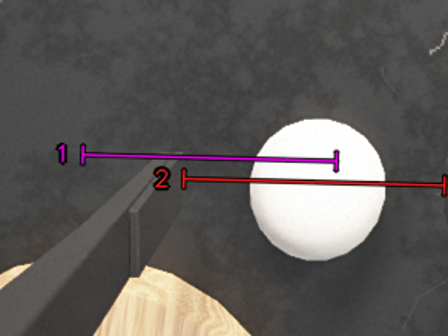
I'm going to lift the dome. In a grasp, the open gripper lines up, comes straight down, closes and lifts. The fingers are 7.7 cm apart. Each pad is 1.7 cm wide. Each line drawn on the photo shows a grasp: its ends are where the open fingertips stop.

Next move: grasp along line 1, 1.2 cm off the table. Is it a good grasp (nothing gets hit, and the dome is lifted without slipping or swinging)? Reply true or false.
false
